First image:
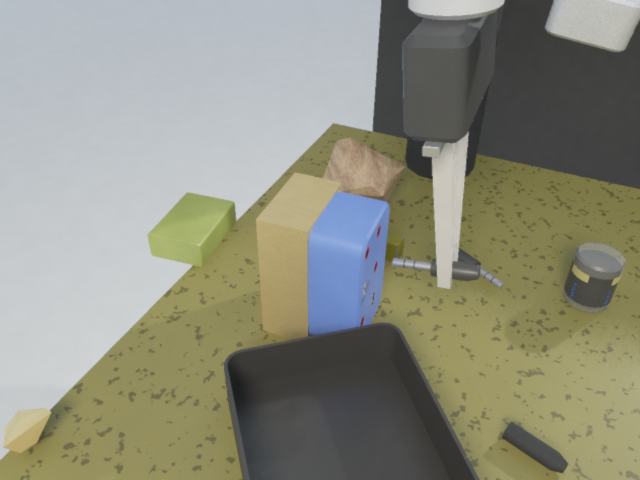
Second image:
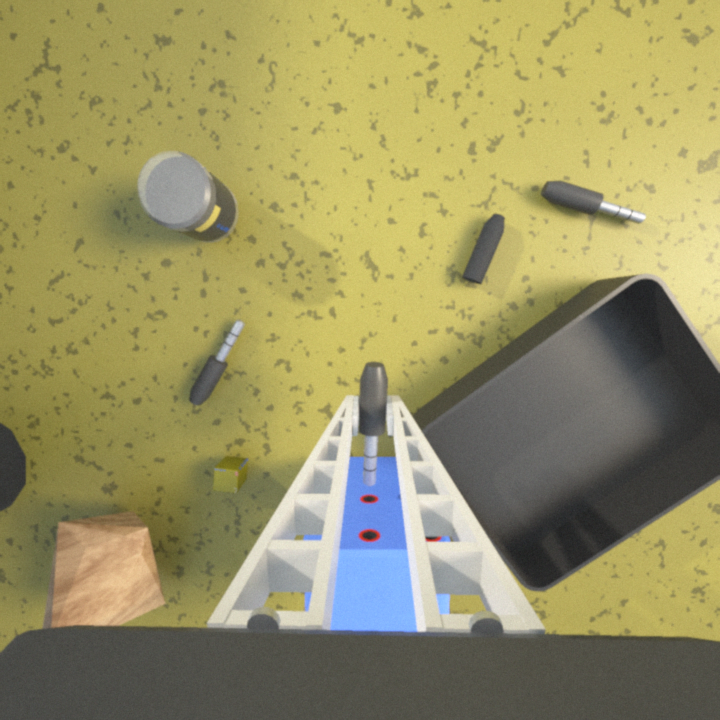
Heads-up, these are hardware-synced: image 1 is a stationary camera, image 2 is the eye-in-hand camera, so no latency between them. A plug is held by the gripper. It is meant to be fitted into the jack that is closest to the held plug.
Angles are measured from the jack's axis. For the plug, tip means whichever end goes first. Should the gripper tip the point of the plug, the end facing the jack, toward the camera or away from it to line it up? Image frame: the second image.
Toward the camera

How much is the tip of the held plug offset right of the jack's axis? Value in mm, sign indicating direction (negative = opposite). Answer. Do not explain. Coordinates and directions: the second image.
0.0

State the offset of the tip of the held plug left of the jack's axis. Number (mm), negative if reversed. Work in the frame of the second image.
0.0

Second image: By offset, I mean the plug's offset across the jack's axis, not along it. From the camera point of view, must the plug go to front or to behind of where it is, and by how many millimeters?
To behind, 8.5 mm

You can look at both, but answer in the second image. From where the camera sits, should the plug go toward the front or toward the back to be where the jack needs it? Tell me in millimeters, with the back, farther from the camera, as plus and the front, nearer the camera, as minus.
+8.5 mm

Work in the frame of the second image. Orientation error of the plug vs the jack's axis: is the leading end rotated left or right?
Left

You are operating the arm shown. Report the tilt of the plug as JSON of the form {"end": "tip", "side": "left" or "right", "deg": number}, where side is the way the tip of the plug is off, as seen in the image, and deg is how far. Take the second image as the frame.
{"end": "tip", "side": "left", "deg": 3}

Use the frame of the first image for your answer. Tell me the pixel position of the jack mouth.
[375, 266]

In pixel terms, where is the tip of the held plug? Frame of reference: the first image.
[392, 262]

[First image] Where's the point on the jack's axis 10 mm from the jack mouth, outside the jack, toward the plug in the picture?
[388, 269]

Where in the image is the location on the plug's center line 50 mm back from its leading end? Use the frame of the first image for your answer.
[460, 271]

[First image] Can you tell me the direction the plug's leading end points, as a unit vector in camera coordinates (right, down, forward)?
[-0.90, -0.11, 0.42]

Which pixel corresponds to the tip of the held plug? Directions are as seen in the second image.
[369, 483]

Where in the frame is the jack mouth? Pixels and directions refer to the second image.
[369, 498]

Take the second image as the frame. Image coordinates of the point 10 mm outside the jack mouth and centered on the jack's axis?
[369, 480]

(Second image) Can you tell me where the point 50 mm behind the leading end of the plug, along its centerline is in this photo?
[373, 391]

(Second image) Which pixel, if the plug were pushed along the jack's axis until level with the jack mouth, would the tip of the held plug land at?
[369, 507]

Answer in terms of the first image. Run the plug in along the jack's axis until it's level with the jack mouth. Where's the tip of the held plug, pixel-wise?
[376, 257]

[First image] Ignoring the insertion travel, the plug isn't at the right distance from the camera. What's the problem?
It's too close to the camera.

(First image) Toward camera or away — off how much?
5.5 mm toward the camera.
